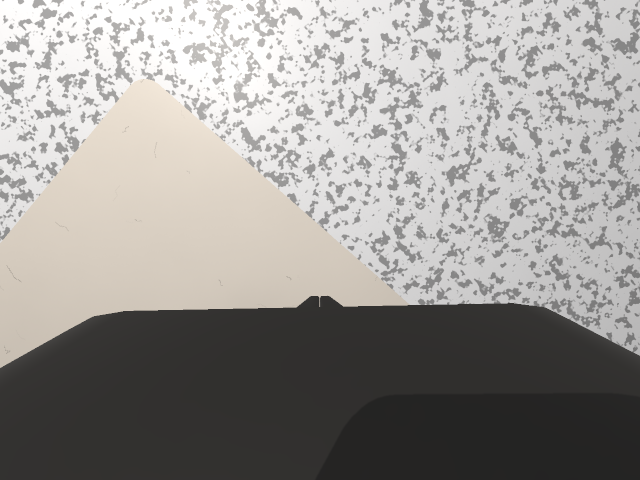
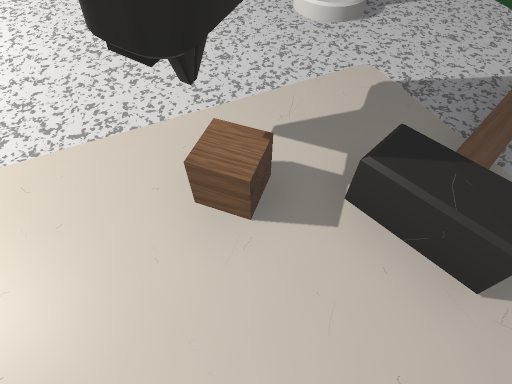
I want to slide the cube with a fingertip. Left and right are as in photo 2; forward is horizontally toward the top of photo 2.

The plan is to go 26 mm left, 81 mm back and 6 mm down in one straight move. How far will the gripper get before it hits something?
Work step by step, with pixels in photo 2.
Path of the gripper's tip: [188, 80] to [123, 176]
Height above the table: 48 mm to 42 mm
Nothing is in the way.
Answer: All the way
